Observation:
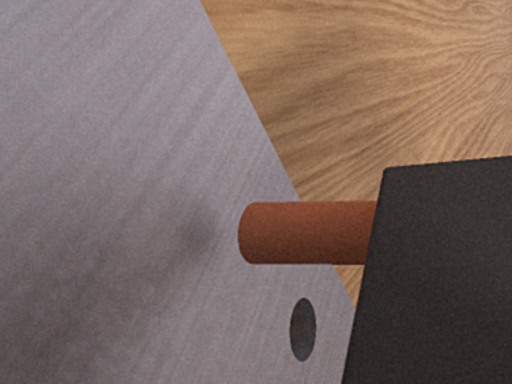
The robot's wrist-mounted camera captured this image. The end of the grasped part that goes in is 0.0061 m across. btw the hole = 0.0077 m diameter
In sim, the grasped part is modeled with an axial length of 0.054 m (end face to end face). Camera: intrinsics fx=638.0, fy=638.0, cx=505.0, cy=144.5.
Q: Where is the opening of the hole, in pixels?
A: [303, 329]
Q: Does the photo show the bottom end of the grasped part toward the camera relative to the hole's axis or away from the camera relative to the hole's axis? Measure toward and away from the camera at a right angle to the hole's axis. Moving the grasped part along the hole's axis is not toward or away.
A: toward
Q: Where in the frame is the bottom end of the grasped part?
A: [255, 232]
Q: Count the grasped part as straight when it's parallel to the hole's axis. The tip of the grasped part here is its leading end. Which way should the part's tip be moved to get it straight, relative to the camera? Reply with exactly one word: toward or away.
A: toward
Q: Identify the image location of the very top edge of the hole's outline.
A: [303, 297]
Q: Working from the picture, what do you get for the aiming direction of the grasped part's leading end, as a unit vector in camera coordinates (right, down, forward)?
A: [-0.99, 0.03, 0.17]
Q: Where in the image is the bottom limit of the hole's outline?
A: [303, 361]
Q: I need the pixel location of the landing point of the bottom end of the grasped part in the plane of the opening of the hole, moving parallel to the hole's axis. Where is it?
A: [221, 235]
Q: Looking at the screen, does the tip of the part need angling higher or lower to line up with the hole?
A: Lower
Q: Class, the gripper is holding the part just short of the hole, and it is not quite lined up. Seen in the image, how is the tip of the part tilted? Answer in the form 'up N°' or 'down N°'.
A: up 4°
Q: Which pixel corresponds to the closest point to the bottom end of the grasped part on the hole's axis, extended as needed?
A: [331, 327]
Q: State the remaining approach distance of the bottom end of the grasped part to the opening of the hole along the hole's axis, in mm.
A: 3.6 mm
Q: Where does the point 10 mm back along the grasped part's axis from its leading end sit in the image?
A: [351, 232]
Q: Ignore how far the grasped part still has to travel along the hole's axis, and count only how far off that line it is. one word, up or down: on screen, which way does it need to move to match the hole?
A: down
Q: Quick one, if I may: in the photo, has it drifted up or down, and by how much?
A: Up, 10.8 mm
